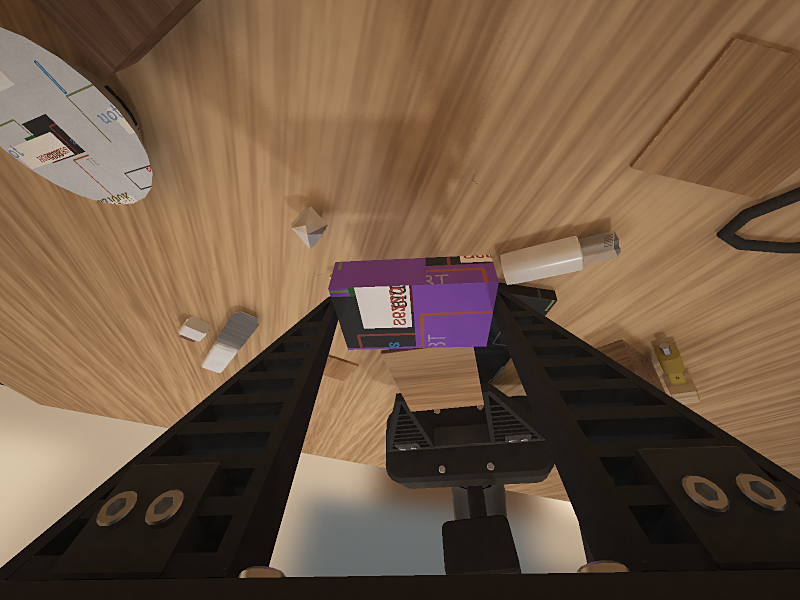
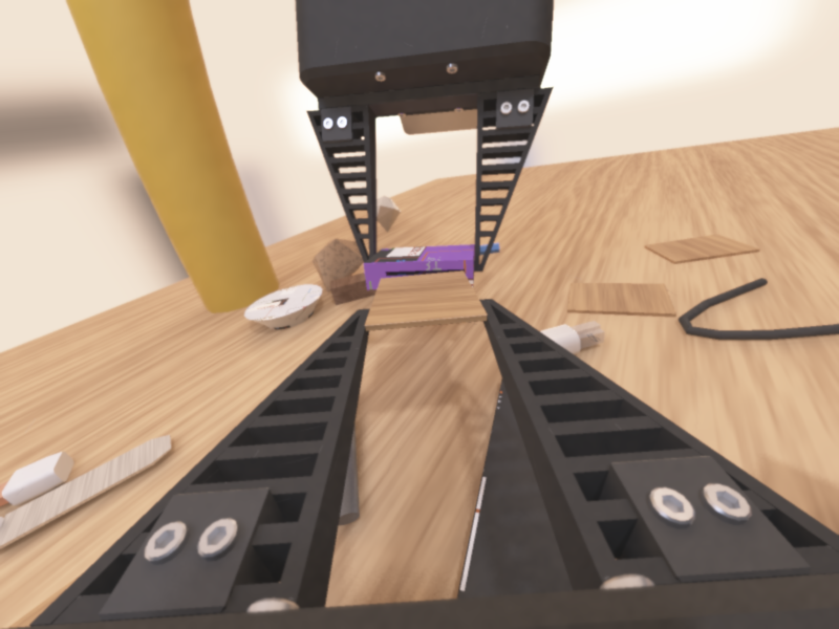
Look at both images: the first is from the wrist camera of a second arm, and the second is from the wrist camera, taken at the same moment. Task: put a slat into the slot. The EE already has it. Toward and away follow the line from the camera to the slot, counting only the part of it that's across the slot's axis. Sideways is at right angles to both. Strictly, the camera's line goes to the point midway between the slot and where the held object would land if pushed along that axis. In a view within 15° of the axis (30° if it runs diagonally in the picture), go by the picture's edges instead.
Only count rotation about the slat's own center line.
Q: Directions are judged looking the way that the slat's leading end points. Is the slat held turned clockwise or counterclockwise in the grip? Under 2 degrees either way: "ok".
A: ok
